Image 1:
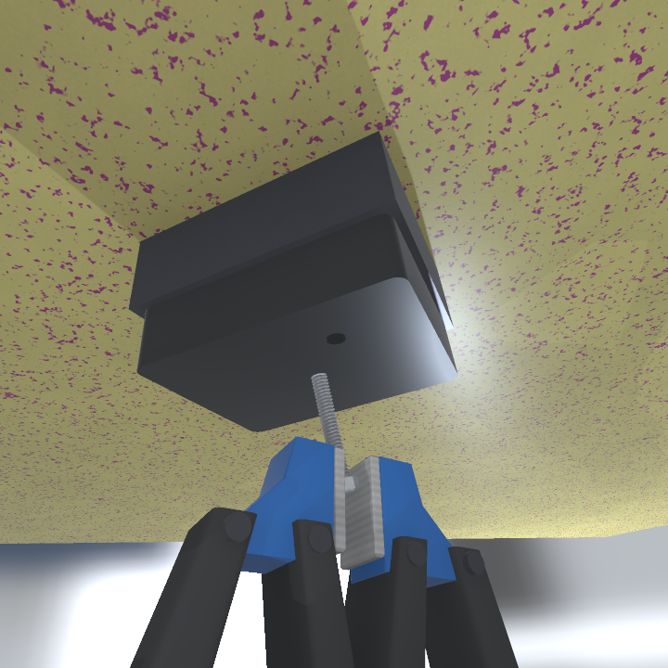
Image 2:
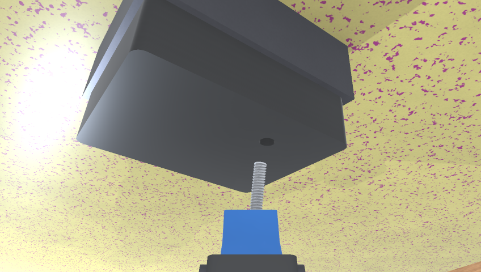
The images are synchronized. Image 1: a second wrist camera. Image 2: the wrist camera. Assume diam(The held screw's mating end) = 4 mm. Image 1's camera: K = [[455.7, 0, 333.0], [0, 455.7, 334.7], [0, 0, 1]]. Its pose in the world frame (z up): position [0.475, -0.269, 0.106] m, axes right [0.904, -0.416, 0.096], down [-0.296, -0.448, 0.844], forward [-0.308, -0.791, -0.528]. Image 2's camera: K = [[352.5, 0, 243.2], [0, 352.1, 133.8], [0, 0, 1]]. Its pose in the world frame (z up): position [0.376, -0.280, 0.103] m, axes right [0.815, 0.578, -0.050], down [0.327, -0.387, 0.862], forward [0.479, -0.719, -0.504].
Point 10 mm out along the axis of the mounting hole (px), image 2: [266, 169]
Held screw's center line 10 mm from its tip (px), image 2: [257, 195]
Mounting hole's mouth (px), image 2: [267, 142]
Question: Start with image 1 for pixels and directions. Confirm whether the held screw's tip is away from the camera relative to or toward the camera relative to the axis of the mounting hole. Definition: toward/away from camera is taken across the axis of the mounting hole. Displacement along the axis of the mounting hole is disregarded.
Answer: Toward
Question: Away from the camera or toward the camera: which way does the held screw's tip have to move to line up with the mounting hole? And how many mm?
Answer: Away, 0.7 mm
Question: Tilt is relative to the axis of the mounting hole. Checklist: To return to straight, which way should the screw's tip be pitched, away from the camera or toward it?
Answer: The tip should be pitched 9° away from the camera.
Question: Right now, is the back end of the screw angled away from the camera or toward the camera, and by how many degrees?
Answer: Away from the camera, 9 degrees
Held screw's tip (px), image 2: [260, 163]
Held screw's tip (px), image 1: [318, 375]
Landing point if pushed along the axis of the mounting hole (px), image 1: [315, 339]
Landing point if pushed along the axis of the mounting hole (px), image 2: [261, 134]
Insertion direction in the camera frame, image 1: [-0.10, -0.84, 0.53]
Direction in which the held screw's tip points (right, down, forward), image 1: [-0.22, -0.89, 0.39]
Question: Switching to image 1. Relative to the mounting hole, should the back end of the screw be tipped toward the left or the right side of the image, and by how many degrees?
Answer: Toward the left side, 7 degrees
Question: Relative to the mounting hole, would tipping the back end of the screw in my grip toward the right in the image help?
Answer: No
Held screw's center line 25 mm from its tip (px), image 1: [342, 481]
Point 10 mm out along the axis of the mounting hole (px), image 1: [340, 373]
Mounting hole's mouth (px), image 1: [335, 338]
